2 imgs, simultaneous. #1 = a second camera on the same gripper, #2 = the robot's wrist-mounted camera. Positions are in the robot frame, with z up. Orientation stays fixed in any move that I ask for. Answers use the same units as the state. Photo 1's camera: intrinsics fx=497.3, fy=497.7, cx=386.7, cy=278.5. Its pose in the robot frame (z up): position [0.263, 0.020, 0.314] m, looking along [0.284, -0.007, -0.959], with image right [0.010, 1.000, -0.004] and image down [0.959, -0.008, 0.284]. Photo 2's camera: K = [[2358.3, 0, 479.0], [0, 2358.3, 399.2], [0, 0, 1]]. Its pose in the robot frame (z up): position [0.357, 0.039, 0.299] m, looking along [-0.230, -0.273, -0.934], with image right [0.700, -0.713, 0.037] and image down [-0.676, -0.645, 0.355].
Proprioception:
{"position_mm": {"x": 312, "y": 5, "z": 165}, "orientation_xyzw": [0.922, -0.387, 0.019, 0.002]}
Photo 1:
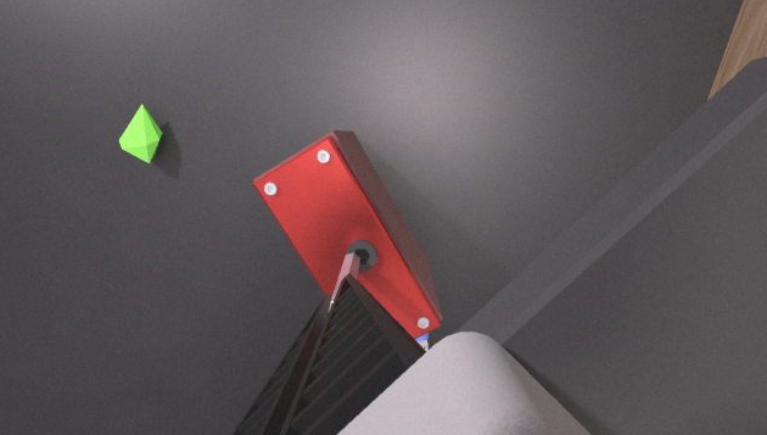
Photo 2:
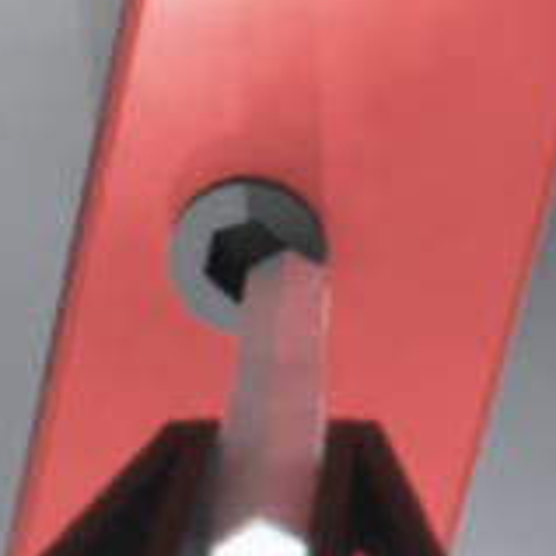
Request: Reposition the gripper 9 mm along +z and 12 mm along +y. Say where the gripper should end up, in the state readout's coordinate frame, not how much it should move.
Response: {"x": 312, "y": 17, "z": 174}
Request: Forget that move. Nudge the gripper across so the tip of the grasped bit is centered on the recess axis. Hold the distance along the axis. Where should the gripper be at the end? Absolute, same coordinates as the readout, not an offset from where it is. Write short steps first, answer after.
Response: Now at {"x": 312, "y": 5, "z": 165}
Move by {"x": -1, "y": 3, "z": 0}
x: 312 - 1 = 311
y: 5 + 3 = 8
z: 165 + 0 = 165
Answer: {"x": 311, "y": 8, "z": 165}
